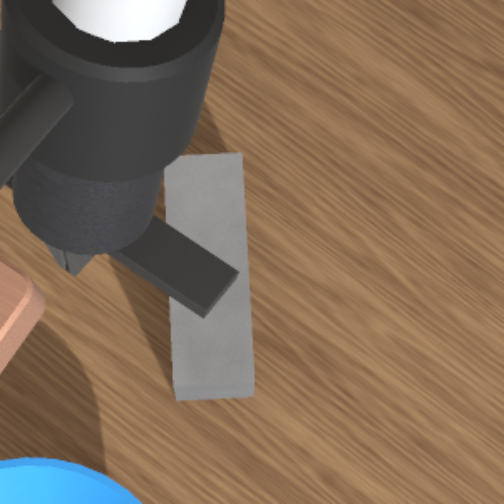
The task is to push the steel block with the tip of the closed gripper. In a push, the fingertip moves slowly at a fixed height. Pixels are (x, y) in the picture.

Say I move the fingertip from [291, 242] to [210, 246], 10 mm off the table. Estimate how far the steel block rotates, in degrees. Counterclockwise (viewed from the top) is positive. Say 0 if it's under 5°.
23
